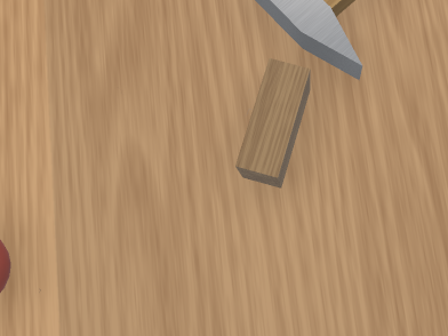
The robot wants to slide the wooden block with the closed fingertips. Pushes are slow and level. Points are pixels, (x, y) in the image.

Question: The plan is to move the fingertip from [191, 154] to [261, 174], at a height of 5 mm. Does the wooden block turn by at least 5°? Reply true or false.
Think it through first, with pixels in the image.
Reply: In the image, it goes mostly right.
The center of mass is at [275, 125]. Projected to the push's height, it's at [276, 131].
The push's line passes below the center of mass.
Pushing right, below the center of mass, turns it counterclockwise.
Answer: true
